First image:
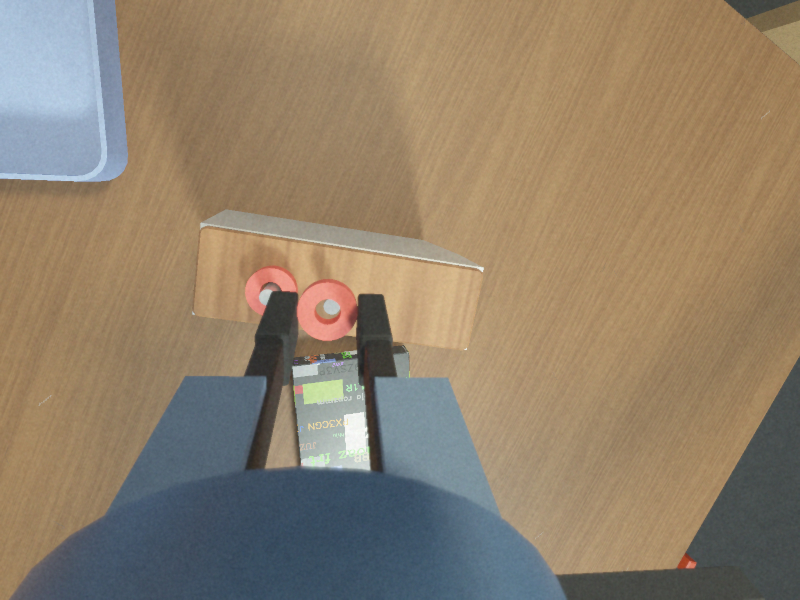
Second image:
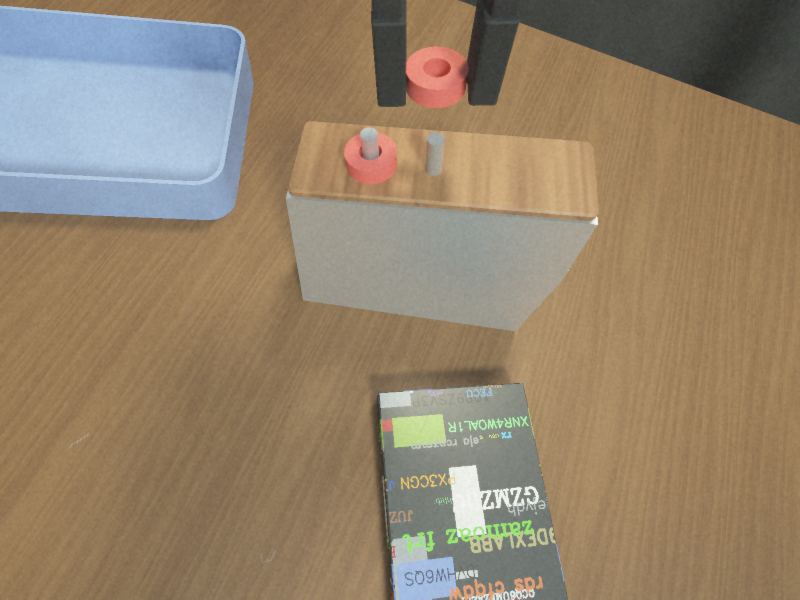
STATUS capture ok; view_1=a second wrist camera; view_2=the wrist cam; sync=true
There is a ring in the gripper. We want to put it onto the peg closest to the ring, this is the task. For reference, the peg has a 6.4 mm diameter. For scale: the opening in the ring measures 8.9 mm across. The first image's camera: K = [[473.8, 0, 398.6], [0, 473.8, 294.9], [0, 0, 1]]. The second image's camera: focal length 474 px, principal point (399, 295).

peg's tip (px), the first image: (331, 306)
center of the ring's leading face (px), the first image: (328, 306)
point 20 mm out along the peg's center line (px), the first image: (330, 319)
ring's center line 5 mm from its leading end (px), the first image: (327, 310)
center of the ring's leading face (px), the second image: (435, 87)
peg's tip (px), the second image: (435, 138)
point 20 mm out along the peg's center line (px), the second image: (439, 93)
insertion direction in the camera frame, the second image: [0.01, 0.44, 0.90]
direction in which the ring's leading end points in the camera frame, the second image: [0.01, 0.44, 0.90]
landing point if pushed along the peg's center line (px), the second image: (432, 129)
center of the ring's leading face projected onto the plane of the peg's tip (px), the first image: (329, 295)

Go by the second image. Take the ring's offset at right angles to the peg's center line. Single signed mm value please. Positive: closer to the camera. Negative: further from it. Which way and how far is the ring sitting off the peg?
-4.3

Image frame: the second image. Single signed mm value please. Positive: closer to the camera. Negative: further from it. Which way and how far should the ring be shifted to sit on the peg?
4.3

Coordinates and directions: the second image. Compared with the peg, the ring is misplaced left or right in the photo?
Left

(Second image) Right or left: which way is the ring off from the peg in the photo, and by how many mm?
Left, 1.5 mm

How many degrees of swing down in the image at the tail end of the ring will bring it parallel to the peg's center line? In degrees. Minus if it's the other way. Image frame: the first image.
0
